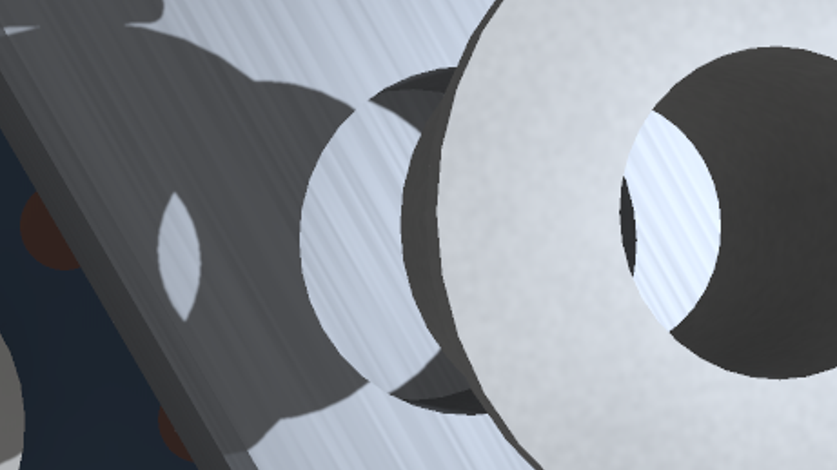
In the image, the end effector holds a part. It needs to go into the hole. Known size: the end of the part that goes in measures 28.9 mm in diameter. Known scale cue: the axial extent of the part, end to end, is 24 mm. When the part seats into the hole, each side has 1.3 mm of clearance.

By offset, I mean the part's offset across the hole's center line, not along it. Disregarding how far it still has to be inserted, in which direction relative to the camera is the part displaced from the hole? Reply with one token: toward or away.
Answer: toward

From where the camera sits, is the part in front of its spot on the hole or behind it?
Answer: in front

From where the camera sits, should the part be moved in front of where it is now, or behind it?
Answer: behind
